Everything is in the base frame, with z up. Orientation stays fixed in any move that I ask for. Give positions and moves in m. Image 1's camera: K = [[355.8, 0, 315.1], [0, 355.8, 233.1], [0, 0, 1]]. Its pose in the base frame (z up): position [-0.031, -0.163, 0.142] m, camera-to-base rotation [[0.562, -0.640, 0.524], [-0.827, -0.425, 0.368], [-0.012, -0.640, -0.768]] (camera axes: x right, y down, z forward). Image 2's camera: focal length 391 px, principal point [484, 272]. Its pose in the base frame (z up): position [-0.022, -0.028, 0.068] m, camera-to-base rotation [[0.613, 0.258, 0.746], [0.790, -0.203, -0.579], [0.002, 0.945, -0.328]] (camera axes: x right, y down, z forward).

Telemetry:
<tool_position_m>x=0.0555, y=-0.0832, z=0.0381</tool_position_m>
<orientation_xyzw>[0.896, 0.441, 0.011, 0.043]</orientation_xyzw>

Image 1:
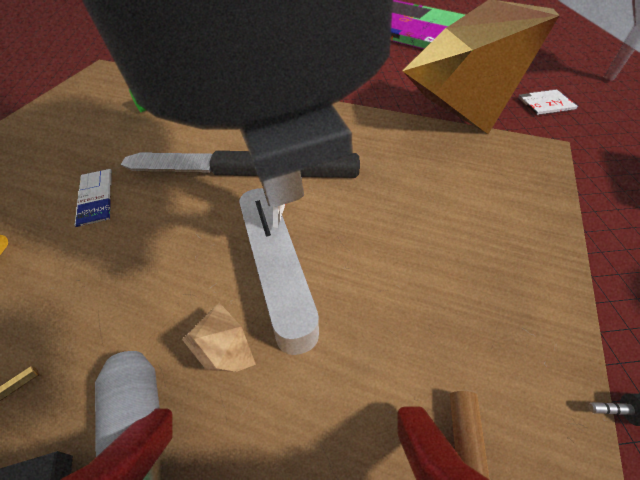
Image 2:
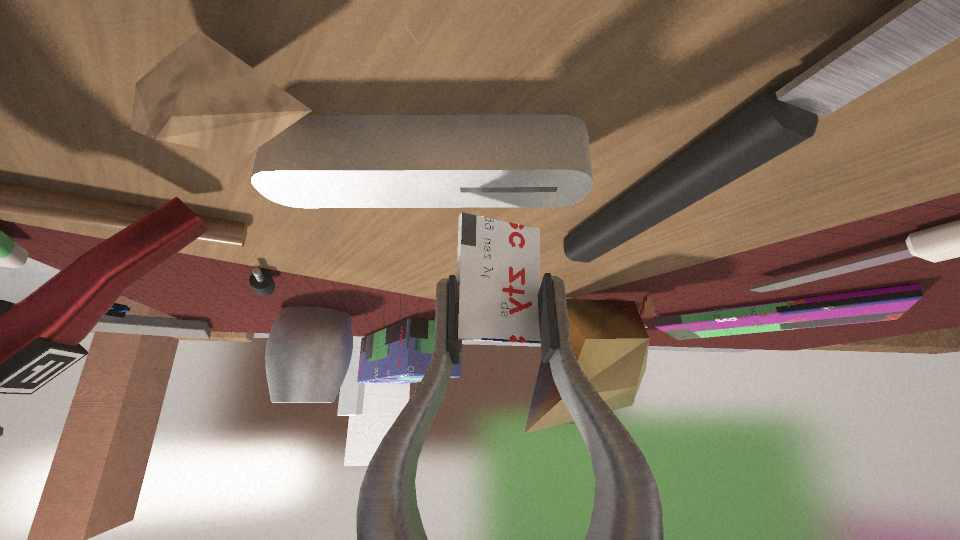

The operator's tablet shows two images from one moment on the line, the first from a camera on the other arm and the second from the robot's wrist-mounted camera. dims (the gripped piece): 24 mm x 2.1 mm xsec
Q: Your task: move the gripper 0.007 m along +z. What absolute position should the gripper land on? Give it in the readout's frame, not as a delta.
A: x=0.0555, y=-0.0832, z=0.0451

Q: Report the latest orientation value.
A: [0.896, 0.441, 0.011, 0.043]

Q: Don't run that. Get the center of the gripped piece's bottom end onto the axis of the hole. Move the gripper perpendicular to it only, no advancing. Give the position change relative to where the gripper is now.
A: x=-0.0064, y=0.0070, z=0.0000
